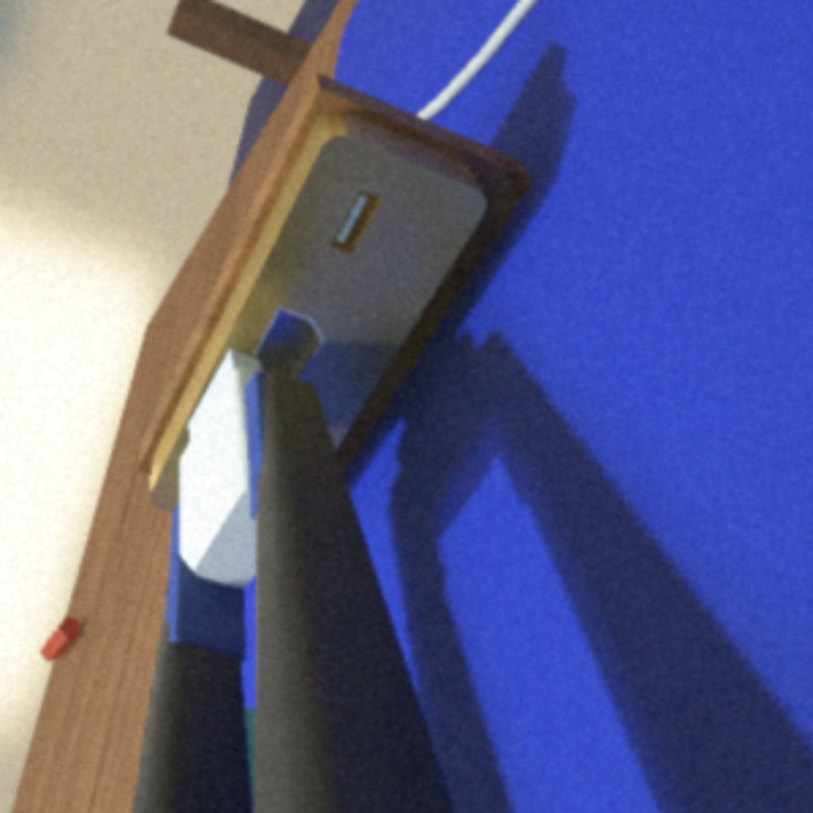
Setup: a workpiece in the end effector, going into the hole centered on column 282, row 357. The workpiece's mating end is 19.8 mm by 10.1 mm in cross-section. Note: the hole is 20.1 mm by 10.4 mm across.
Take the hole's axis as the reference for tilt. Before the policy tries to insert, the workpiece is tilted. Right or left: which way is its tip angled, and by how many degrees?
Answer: Left, 3 degrees

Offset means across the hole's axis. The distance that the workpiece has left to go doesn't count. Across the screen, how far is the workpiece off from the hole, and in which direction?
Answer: 10.6 mm to the left

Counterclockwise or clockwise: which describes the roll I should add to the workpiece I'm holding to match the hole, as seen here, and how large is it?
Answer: Counterclockwise, 3°.

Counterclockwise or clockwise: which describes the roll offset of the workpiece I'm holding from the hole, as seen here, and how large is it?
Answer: Clockwise, 3°.

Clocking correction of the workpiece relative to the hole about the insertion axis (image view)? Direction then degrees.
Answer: CCW 3 deg

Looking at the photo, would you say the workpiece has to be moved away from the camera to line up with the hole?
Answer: No

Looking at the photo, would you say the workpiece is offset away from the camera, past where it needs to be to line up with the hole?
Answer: Yes
